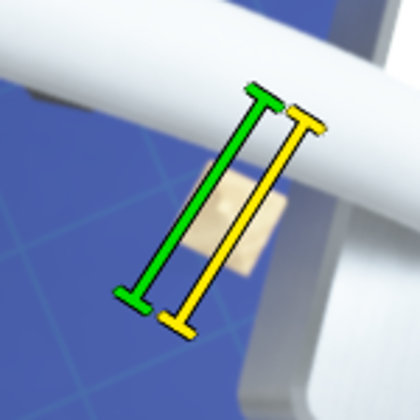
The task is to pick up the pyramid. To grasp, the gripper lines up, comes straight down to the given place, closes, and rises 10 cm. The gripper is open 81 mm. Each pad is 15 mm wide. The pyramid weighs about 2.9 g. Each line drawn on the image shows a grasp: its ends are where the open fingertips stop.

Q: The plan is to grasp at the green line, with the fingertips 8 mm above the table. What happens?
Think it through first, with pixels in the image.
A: Open fingertips: (133, 300) and (265, 97)
Way in: clear.
The fingers overlap it by 6 mm from their tips.
They meet a corner or a slope.
That's too steep for friction to hold.
Answer: It slips out of the fingers as they lift.
